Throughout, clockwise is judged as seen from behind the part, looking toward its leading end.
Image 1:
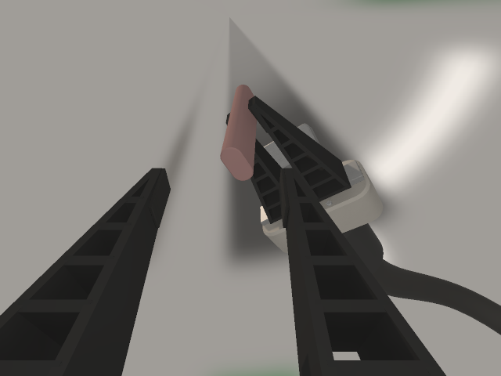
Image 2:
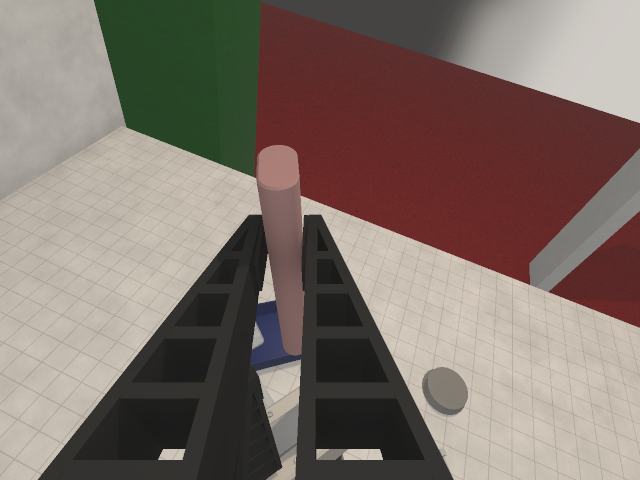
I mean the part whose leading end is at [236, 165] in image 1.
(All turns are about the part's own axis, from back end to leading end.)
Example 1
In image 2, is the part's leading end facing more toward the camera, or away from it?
away
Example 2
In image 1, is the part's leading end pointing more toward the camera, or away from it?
toward
